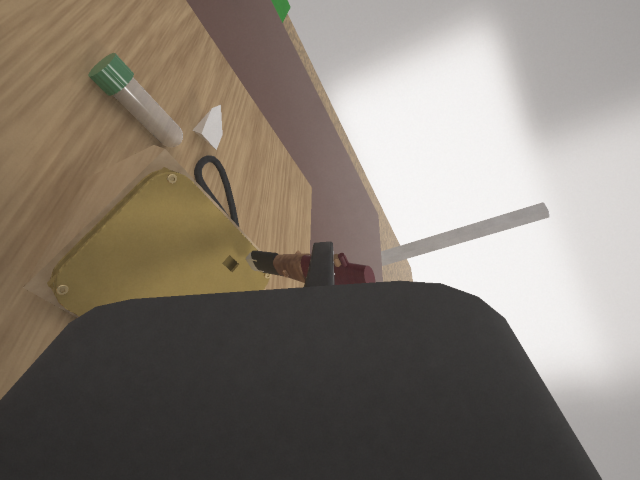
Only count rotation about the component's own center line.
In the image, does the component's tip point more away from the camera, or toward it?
away
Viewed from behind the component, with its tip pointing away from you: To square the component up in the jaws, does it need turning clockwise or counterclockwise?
clockwise
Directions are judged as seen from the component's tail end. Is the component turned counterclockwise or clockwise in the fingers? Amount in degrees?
17.2° counterclockwise
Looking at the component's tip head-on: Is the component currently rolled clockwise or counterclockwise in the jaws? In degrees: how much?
17.2° clockwise
